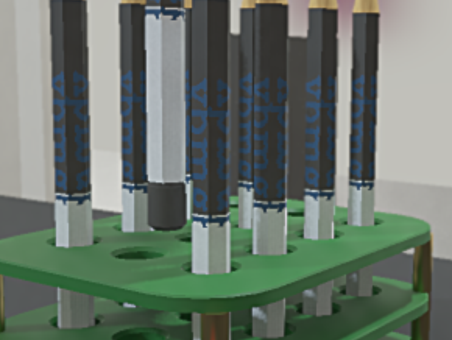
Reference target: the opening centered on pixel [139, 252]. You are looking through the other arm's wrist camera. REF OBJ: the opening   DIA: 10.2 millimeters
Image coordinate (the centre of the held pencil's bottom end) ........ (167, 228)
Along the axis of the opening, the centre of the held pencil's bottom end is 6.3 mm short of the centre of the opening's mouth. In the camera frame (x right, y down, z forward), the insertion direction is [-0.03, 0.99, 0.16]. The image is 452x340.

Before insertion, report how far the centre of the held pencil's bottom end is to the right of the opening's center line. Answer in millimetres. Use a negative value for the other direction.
5.6
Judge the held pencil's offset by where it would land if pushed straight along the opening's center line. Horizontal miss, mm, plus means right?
5.6 mm
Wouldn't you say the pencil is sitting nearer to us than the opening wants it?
Yes
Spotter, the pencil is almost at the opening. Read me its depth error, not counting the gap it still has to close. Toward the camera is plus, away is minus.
+6.2 mm
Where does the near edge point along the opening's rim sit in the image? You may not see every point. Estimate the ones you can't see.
(139, 258)
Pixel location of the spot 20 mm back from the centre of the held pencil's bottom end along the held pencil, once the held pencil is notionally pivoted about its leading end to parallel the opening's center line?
(166, 129)
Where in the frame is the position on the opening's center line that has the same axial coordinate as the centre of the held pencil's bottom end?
(139, 222)
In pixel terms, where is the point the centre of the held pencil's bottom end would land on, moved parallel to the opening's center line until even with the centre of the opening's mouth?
(167, 259)
